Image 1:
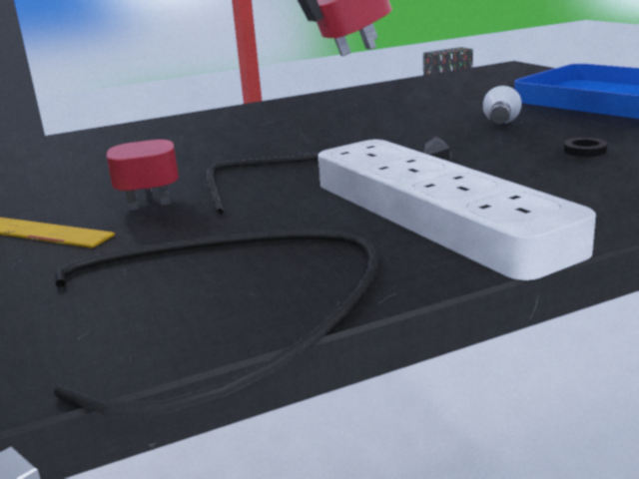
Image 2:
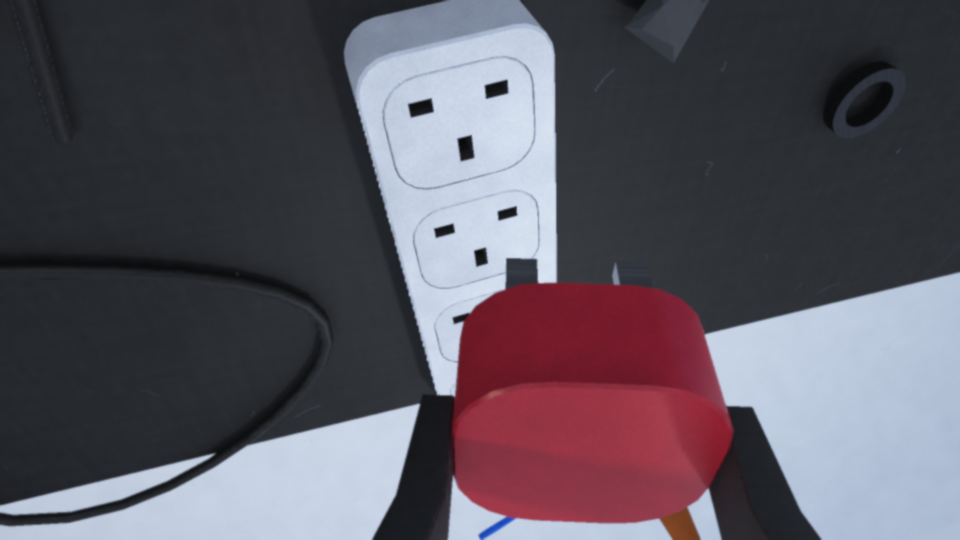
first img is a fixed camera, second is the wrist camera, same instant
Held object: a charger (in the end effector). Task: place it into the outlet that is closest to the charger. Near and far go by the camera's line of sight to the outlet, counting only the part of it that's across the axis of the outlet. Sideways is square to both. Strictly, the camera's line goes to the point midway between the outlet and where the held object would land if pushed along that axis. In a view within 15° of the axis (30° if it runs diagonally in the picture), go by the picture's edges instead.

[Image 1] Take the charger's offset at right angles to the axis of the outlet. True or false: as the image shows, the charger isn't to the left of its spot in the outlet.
True

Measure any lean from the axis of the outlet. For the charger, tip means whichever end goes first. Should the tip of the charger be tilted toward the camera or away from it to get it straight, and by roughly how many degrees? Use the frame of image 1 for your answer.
Toward the camera, 6.0°

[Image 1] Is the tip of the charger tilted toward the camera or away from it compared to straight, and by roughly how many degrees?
Away from the camera, 6.0°

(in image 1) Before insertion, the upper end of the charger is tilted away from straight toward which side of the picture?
Left

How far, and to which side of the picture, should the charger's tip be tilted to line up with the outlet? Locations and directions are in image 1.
18.1° to the left

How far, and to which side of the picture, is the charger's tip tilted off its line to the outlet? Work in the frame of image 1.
18.1° to the right

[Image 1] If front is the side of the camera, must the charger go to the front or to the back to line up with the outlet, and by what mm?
To the front, 2.3 mm.

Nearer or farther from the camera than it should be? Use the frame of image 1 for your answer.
farther
